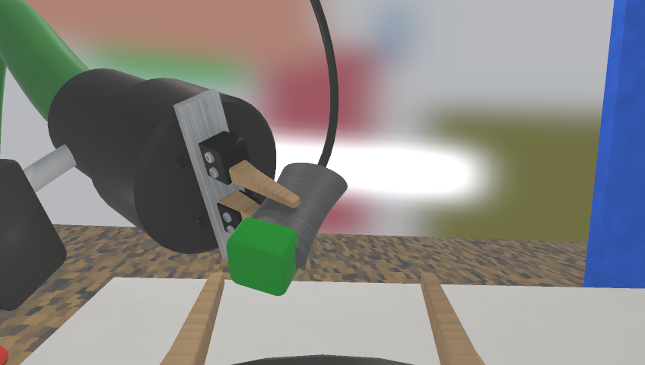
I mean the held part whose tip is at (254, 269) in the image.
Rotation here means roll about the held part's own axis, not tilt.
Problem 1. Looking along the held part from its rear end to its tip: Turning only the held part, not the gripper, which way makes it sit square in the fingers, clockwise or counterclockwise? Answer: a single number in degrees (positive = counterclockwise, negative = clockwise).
-9
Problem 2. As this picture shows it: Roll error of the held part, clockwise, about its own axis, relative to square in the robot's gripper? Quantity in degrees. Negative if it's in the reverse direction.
+9
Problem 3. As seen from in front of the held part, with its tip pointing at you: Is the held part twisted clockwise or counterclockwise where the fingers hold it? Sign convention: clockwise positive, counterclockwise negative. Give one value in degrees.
+9
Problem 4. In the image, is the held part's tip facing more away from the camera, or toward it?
toward
